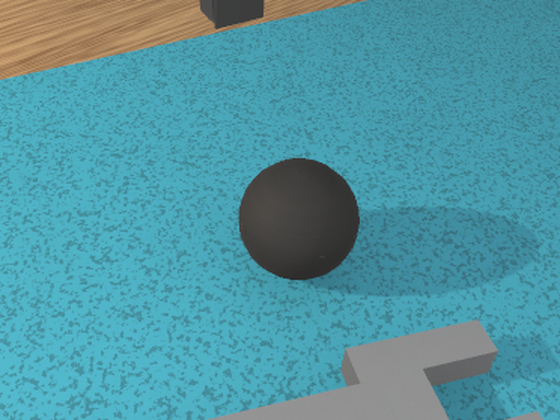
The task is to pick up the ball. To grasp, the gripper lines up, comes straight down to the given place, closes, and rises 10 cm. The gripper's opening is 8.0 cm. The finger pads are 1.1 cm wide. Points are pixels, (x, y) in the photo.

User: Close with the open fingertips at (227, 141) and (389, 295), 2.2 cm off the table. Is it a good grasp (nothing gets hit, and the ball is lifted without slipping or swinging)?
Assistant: Yes
